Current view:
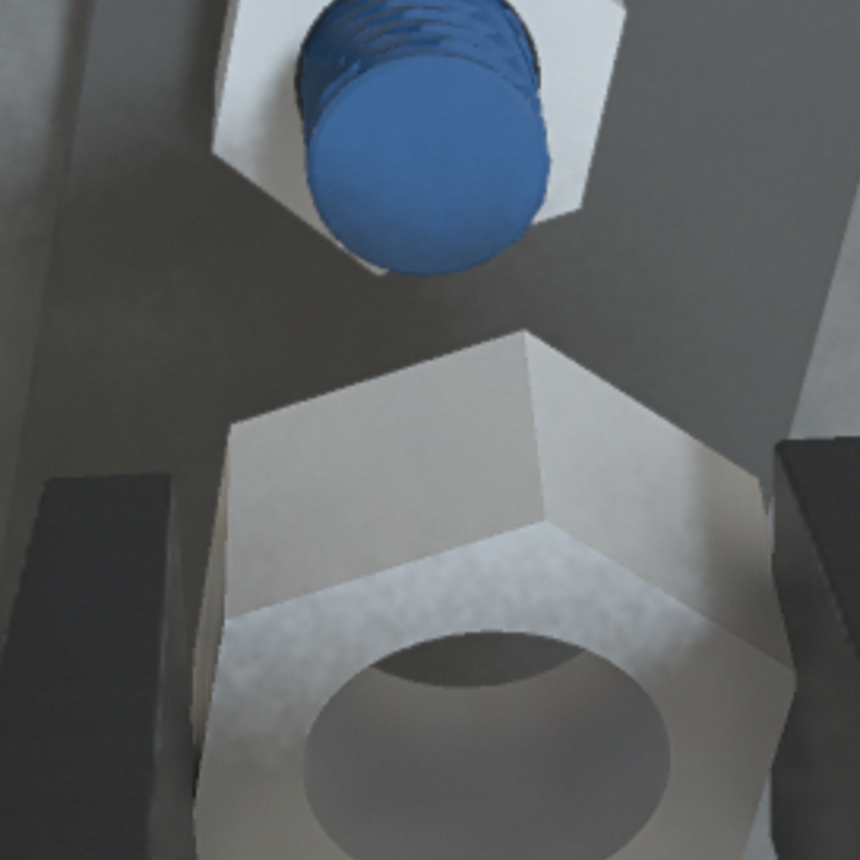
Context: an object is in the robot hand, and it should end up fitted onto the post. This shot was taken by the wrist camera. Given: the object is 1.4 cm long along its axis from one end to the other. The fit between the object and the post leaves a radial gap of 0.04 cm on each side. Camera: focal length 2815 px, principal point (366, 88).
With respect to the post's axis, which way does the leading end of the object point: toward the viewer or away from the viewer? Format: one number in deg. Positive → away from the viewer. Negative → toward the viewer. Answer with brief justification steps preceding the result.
If it were straight, the object would be seen about 33° from end-on
It's seen about 42° from end-on
Its back end leans 42 - 33 = 9° away from the viewer, so its leading end points toward the viewer
=> -9

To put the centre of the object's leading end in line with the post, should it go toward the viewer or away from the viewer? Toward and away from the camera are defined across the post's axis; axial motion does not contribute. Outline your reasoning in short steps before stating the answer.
Leading end at (470, 564), post at (428, 170)
Gap along the axis ≈ 42.6 mm
Pushed straight on, it lands at (425, 196)
Its miss has a component of 25.8 px away from the viewer
Scale that way ≈ 14.37 px/mm
Offset = 25.8 / 14.37 = 1.8 mm
=> Toward

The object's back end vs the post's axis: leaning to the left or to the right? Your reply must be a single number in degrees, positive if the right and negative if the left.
-2
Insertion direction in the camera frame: [-0.03, -0.39, 0.92]
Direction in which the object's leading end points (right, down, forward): [-0.02, -0.53, 0.84]
